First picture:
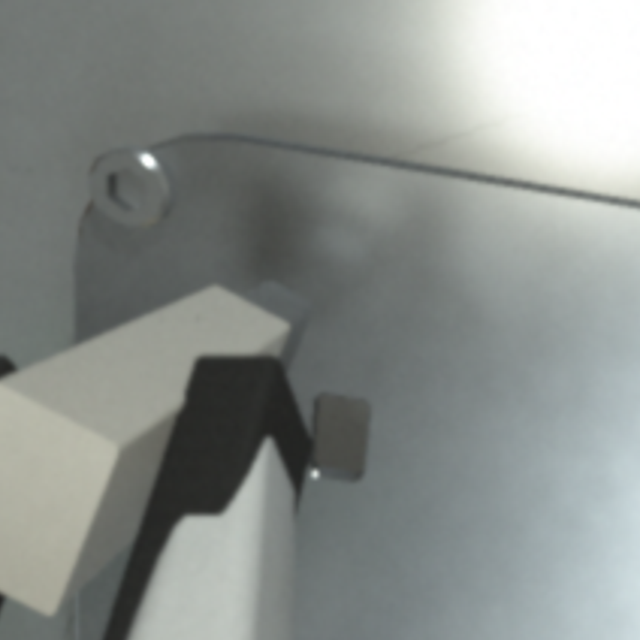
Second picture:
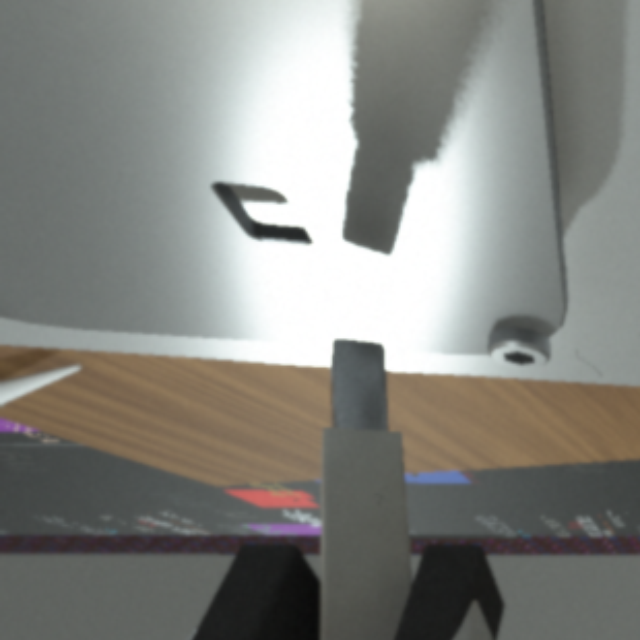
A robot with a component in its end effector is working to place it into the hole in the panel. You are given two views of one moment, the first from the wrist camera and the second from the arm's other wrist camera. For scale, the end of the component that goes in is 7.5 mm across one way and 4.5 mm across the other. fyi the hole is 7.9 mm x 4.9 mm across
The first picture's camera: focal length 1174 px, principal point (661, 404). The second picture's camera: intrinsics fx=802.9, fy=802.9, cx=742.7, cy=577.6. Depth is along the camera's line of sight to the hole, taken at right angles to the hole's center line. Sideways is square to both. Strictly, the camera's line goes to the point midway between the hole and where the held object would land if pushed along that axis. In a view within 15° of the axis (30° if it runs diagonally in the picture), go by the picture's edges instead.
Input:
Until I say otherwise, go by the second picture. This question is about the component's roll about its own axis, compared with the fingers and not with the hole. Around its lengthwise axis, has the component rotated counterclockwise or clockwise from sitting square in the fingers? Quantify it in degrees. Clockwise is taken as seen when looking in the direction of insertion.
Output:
clockwise, 28°

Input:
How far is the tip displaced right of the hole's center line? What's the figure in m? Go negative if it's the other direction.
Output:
0.0080

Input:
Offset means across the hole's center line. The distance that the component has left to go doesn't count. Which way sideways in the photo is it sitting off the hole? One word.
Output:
right

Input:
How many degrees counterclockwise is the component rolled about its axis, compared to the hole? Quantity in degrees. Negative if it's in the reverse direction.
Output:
-19

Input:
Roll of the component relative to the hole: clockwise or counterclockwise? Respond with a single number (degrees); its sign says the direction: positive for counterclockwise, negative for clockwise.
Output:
-19

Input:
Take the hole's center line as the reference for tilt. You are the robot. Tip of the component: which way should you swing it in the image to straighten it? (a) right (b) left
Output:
a

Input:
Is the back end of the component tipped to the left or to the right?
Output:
right

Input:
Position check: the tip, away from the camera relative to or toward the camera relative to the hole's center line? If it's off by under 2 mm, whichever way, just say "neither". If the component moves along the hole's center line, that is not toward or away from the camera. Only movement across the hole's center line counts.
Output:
away

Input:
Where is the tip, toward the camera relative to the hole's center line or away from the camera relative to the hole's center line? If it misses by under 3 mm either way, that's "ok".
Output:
away
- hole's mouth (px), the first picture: (338, 438)
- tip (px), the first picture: (277, 328)
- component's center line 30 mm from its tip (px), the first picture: (68, 472)
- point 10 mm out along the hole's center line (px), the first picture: (307, 484)
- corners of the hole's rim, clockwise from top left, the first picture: (314, 393), (369, 402), (362, 481), (308, 473)
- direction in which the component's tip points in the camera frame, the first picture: [0.10, -0.34, 0.94]
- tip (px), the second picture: (357, 355)
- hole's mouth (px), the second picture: (265, 216)
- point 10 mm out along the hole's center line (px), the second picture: (253, 330)
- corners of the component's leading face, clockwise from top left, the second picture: (331, 335), (386, 341), (379, 372), (329, 367)
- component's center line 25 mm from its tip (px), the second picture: (365, 613)
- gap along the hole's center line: 0.0064 m
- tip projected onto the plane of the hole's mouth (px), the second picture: (362, 292)
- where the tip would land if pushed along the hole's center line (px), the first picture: (300, 306)

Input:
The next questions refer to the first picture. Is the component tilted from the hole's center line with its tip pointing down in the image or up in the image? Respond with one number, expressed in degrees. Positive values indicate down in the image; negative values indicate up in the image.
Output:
1

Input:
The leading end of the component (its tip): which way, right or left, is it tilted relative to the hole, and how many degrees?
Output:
Right, 5°

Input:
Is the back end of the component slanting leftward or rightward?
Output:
It slants leftward.
